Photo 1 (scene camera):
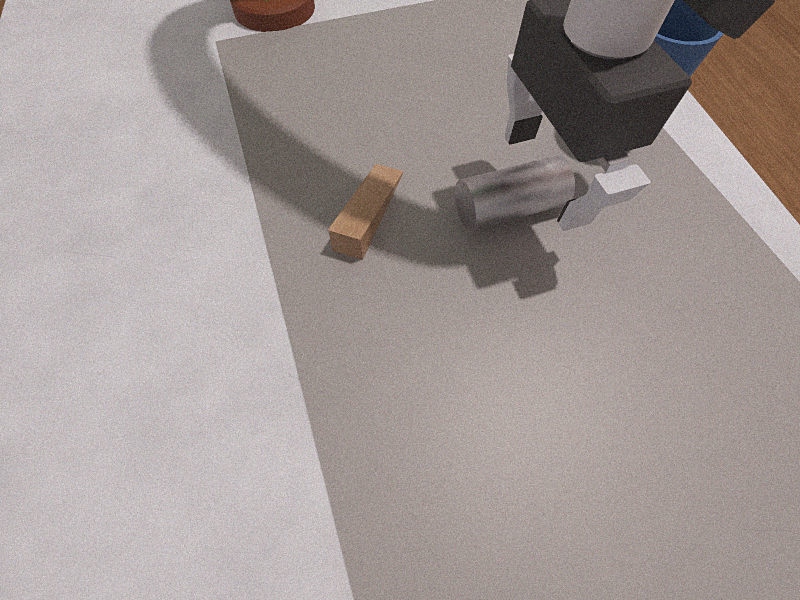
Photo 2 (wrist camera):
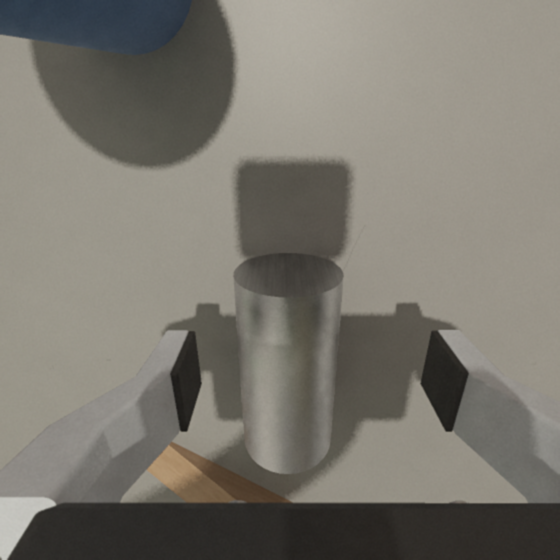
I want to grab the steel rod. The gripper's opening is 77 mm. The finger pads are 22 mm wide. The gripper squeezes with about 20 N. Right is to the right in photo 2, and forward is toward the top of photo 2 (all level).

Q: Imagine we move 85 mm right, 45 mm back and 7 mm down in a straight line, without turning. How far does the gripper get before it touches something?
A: About 25 mm
